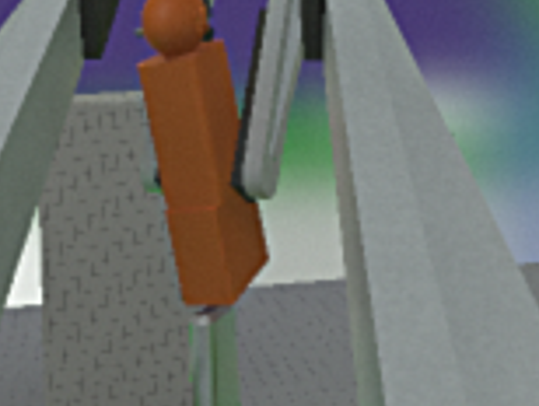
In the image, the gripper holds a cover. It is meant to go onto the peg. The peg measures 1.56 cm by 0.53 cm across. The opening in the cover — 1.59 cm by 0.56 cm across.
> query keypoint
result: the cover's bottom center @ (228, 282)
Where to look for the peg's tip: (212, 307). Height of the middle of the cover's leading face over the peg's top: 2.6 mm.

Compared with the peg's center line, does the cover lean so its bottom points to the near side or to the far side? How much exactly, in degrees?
8.9° to the far side
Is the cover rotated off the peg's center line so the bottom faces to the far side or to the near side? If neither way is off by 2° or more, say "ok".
Far side
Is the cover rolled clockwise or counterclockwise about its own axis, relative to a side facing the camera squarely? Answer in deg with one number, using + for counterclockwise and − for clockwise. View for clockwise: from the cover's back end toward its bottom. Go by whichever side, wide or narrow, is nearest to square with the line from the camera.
-26.7
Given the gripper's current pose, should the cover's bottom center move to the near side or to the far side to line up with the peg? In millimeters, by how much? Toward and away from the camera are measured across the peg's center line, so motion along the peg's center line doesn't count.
Unclear from this view: probably between 13 mm to the near side and 1 mm to the near side. I'd look again from closer, or from another side.
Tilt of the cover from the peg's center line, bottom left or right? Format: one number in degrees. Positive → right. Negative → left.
8.5
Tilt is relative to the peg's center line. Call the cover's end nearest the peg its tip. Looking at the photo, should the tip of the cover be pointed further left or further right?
It should be pointed further left.
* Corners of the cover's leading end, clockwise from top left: (223, 261), (271, 259), (234, 306), (182, 306)
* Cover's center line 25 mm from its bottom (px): (204, 164)
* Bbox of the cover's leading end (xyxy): [182, 259, 271, 306]
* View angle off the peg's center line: 76.2°
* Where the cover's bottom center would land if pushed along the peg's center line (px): (229, 295)
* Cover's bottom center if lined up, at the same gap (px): (211, 293)
